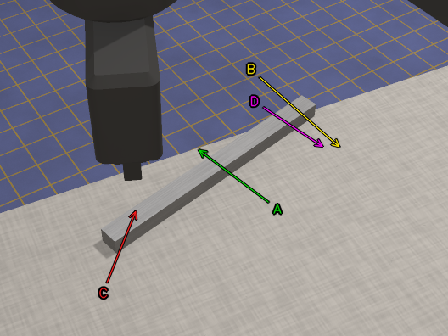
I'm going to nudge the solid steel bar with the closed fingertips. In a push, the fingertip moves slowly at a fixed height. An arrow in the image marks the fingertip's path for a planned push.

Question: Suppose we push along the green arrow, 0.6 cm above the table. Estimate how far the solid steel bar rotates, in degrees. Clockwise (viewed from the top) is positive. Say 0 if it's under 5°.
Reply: -19
